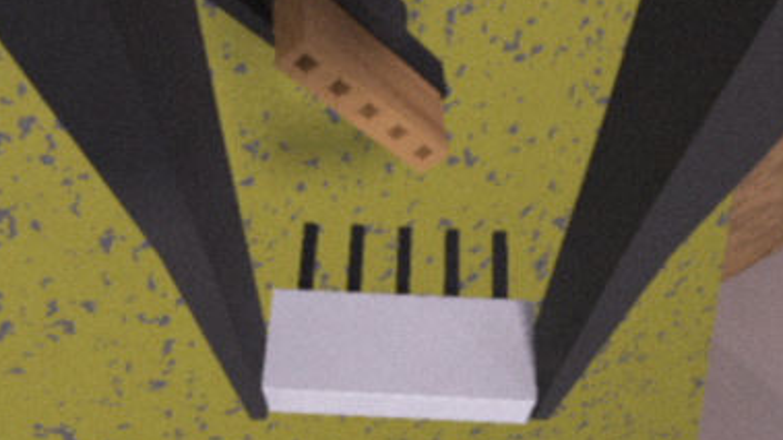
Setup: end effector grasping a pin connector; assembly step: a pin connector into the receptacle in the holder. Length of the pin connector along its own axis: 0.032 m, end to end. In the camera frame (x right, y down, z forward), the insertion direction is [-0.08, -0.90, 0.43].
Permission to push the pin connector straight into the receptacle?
Not yet. Swing the pin connector's back end 7° right and 2° closer to the camera, pivoting on its leading end. Twist it 48° clockwise, as seen from its back end. Move the pin connector 4.2 mm left and 0.7 mm closer to the camera. Then slide it straight in.
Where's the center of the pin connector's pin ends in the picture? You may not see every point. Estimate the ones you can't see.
(405, 230)
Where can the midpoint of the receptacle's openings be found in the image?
(368, 113)
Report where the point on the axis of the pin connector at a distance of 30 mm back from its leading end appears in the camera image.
(398, 393)
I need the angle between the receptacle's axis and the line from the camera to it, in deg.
46°
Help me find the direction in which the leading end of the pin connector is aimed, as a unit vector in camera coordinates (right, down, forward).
[0.05, -0.92, 0.39]
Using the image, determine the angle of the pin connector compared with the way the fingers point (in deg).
92°
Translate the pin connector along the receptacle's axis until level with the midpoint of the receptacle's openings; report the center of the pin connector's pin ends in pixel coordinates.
(391, 113)
